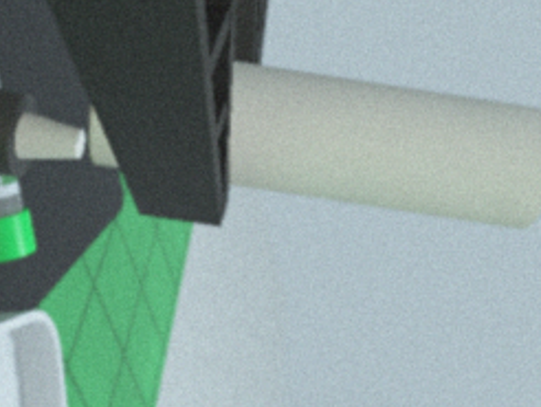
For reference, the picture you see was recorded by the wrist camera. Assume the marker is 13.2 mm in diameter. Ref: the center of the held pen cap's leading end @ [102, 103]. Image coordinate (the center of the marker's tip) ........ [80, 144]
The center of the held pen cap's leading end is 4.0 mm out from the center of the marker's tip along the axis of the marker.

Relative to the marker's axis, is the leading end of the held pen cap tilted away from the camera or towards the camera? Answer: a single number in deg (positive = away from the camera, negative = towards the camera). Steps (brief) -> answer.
If it were straight, the held pen cap would be seen about 76° from end-on
It's seen about 81° from end-on
Its tail end leans 81 - 76 = 5° away from the camera, so its leading end points towards the camera
Final answer: -5
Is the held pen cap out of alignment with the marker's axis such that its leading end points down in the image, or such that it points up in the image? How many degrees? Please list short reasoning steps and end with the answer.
Leading end at [102, 103]
50 mm back along its center line: [478, 161]
If it were straight, that would be at [488, 157]
The difference has a component of 3.6 px down in the image
At about 7.79 px/mm, that's 3.6 / 7.79 = 0.5 mm
Its tail end leans asin(0.5 / 50) = 1° that way, so its leading end points up in the image
Final answer: 1 deg up
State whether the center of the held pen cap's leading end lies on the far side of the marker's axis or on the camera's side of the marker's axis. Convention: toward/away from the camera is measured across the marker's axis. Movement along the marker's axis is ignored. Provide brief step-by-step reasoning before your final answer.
Leading end at [102, 103], marker at [80, 144]
Gap along the axis ≈ 4.0 mm
Pushed straight on, it lands at [73, 99]
Its miss has a component of 13.1 px towards the camera
Scale that way ≈ 2.01 px/mm
Offset = 13.1 / 2.01 = 6.5 mm
Final answer: Camera's side
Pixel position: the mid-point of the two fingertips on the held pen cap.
[203, 152]
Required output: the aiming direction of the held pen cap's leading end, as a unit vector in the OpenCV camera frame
[-0.99, -0.15, 0.00]
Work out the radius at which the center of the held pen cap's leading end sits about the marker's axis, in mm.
8.8
